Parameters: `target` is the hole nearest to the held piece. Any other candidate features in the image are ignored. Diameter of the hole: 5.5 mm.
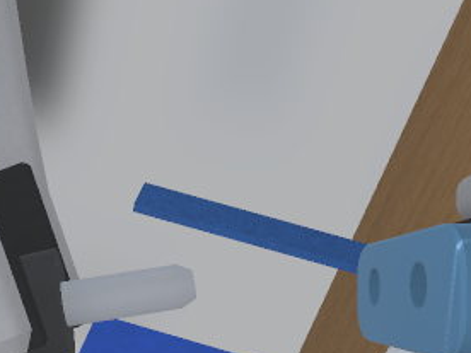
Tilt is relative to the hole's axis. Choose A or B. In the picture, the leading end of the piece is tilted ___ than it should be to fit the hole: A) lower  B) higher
B
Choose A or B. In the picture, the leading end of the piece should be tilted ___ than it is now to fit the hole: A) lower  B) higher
A
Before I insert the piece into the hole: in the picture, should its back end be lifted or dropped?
Lifted
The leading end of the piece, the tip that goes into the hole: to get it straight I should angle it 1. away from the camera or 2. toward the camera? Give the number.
2
